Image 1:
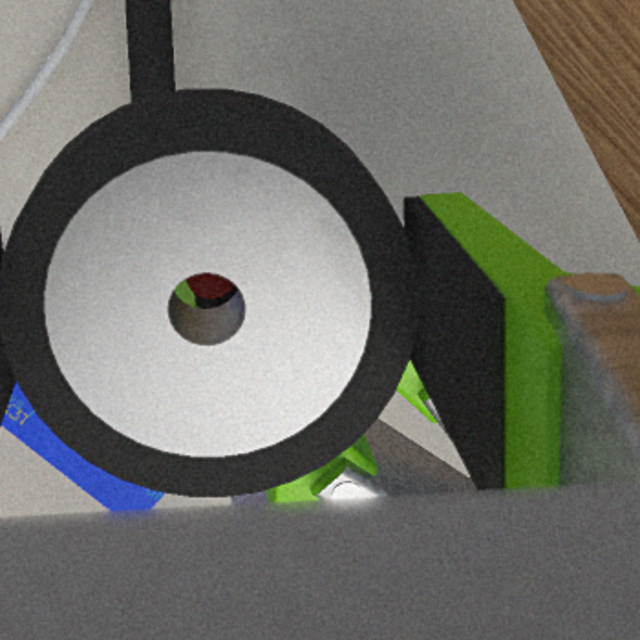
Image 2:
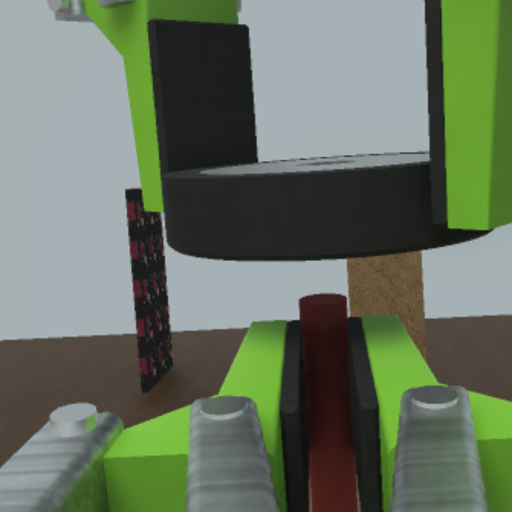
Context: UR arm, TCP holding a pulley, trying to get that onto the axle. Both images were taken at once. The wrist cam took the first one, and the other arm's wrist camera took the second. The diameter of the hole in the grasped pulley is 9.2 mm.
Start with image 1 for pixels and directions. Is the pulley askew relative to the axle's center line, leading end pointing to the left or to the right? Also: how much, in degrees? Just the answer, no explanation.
right, 1 deg
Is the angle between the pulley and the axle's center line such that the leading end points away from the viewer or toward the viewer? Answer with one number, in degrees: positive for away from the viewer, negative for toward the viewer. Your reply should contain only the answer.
0
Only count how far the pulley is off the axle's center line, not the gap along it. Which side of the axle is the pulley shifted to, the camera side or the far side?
The camera side, 4 mm.
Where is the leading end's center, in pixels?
[205, 275]
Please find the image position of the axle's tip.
[210, 274]
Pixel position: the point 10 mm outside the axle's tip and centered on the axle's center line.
[213, 304]
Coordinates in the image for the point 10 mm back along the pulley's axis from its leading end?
[206, 307]
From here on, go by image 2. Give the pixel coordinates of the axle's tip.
[322, 298]
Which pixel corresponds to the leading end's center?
[331, 232]
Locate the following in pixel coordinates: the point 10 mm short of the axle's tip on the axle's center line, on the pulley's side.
[318, 232]
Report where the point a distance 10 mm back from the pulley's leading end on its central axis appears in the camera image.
[327, 166]
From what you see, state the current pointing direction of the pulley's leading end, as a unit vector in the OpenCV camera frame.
[0.07, 0.99, 0.14]
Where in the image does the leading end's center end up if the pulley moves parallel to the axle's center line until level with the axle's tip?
[334, 293]
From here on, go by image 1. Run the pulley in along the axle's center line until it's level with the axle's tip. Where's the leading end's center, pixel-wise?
[203, 249]
